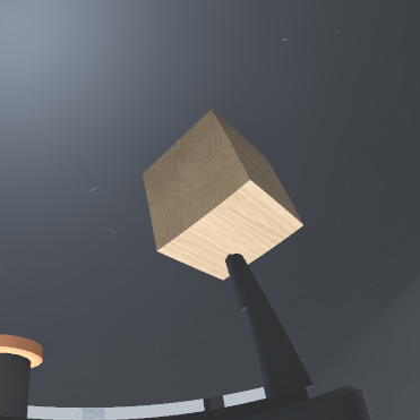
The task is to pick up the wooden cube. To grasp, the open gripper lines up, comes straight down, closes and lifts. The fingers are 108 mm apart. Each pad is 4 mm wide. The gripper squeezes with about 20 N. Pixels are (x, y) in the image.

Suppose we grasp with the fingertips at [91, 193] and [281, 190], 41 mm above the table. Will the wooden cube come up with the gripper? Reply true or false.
false
